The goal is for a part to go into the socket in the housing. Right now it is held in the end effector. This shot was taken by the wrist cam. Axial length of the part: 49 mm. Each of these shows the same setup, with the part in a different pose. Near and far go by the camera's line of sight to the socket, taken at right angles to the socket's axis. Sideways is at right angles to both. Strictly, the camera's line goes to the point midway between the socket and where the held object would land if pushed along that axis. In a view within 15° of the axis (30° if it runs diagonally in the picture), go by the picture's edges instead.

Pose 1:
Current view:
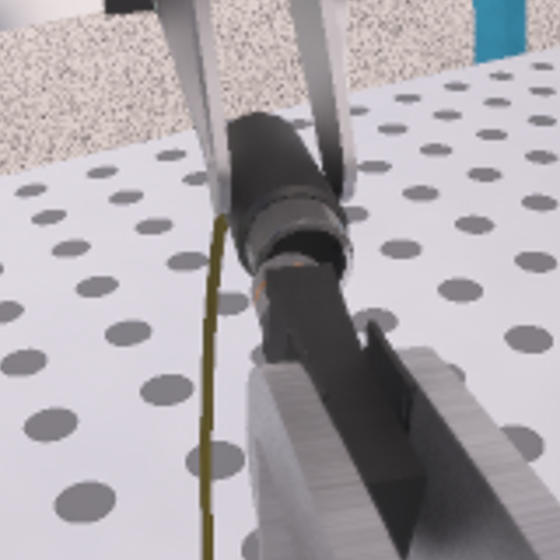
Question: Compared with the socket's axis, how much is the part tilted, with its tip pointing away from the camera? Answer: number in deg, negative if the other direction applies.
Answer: 0.0

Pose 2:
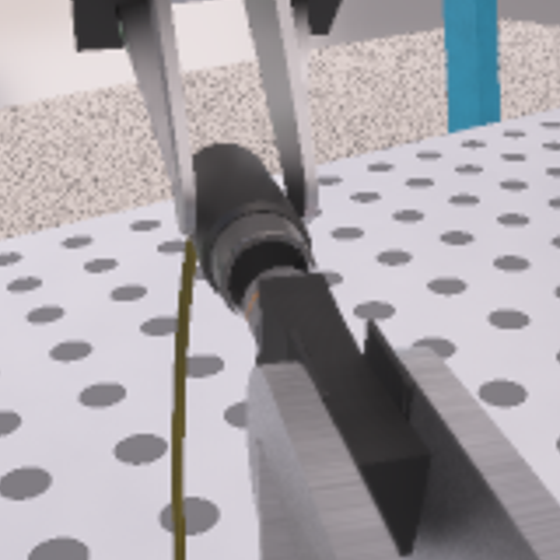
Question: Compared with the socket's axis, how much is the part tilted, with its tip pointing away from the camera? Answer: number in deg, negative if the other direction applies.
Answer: 0.0

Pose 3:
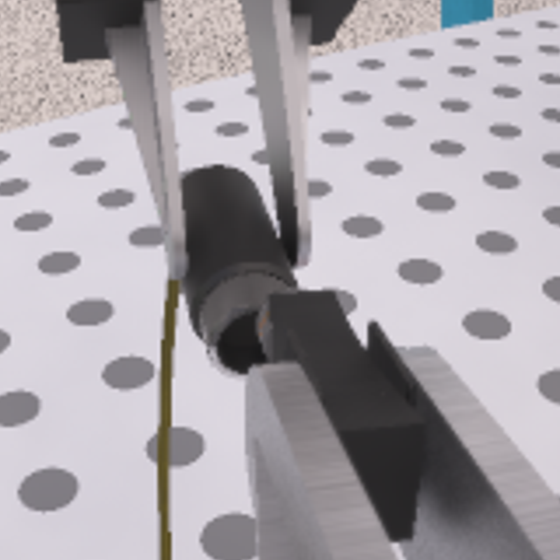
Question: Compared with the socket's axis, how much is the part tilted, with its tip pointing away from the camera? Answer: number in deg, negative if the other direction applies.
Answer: 18.4
